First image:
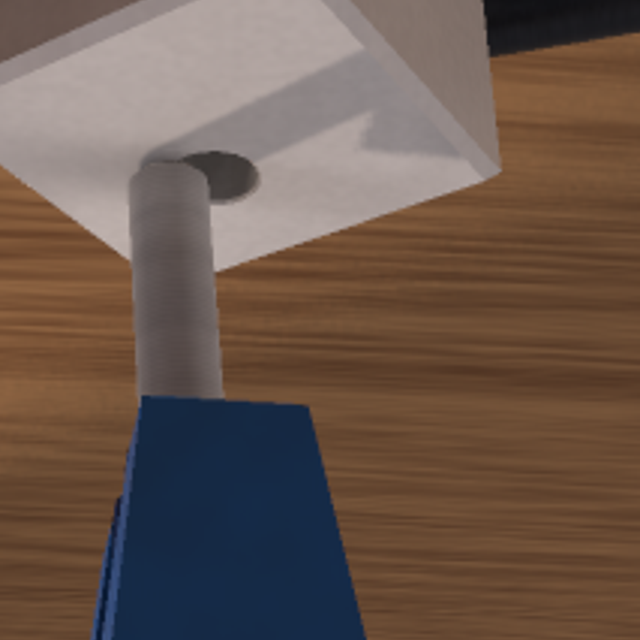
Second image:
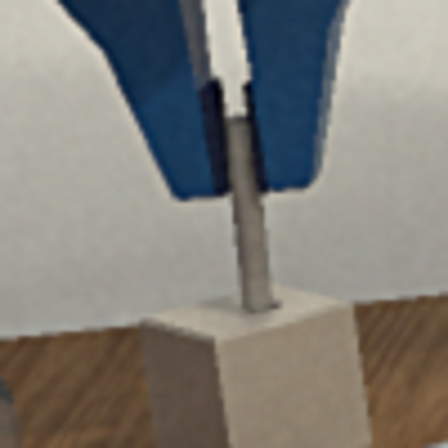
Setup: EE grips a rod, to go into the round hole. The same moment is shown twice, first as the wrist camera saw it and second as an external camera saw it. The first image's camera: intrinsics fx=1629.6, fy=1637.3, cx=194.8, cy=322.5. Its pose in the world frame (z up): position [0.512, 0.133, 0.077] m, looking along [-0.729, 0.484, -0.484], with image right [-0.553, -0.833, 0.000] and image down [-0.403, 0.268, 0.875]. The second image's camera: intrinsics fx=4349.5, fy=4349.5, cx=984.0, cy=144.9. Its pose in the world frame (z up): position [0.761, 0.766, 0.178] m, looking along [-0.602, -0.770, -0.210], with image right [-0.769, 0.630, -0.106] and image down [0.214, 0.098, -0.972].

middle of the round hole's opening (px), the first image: (213, 179)
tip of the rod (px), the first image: (167, 176)
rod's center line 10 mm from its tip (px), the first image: (176, 329)
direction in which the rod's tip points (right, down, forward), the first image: [-0.06, -0.89, 0.45]
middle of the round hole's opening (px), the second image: (264, 307)
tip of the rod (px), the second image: (258, 310)
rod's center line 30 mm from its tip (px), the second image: (238, 119)
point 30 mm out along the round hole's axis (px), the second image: (236, 119)
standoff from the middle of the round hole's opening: 0.3 mm
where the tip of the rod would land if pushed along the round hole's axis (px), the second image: (258, 311)
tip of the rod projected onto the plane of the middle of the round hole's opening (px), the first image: (167, 173)

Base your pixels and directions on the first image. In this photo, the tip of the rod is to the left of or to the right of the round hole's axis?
left

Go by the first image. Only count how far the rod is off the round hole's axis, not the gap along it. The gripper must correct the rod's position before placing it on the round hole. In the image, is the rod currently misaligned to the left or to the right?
To the left

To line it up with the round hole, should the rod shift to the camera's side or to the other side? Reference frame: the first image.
the other side

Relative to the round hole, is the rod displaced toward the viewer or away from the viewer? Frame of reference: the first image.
Toward the viewer

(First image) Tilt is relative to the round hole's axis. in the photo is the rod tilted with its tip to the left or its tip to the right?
left

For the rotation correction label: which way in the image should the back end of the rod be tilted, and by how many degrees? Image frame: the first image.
Left, 3.4°

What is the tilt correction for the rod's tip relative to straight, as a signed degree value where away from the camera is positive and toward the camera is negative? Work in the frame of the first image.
+2.0°
